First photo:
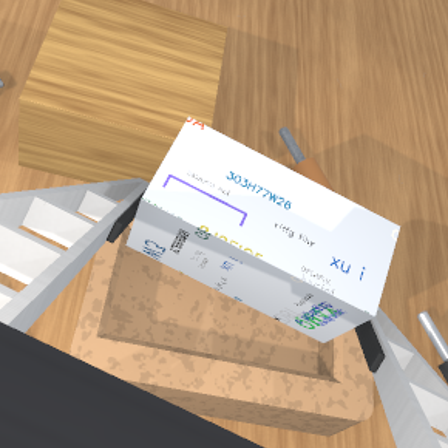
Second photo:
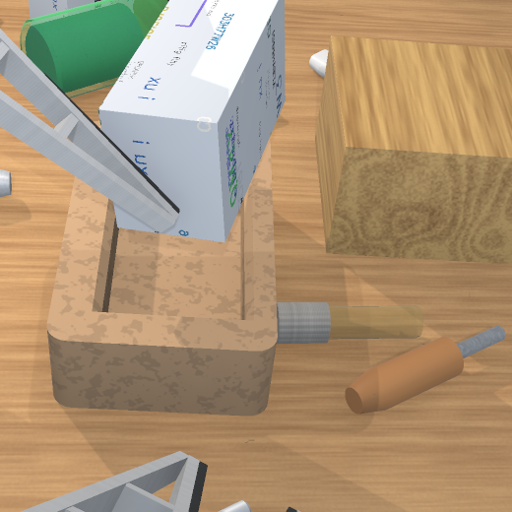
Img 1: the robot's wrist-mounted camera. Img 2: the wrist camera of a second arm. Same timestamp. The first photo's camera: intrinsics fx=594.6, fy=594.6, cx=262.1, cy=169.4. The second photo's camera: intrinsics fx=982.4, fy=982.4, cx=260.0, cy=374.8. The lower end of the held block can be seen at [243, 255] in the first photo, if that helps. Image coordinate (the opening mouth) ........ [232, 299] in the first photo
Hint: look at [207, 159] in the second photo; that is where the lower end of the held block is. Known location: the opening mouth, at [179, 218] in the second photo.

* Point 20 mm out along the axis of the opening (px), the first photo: [254, 271]
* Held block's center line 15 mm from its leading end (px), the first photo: [260, 235]
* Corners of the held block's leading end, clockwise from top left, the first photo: [167, 171], [349, 264], [323, 343], [125, 245]
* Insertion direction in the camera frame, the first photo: [-0.32, 0.54, 0.78]
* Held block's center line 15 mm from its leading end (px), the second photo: [203, 104]
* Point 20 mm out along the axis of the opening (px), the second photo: [182, 150]
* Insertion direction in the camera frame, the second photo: [-0.09, 0.68, 0.73]
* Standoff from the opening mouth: 16.3 mm
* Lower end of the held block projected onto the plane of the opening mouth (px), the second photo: [204, 214]
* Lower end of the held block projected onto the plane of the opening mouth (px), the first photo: [227, 278]
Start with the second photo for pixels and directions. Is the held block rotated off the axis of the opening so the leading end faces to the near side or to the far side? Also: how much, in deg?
1 deg to the near side
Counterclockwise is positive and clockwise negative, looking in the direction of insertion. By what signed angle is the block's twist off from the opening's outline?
-15°
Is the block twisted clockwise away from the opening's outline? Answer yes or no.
Yes
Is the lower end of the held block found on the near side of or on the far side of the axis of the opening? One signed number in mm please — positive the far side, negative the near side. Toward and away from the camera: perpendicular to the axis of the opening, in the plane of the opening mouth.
2.3
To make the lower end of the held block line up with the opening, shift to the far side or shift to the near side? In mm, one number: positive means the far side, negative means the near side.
-2.3
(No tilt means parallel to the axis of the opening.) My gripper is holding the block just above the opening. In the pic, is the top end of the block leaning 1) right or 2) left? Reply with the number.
2
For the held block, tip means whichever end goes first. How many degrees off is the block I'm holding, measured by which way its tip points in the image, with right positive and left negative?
7°
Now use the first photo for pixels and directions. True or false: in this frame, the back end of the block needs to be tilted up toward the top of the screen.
True
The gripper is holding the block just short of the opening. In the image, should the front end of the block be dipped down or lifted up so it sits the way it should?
down
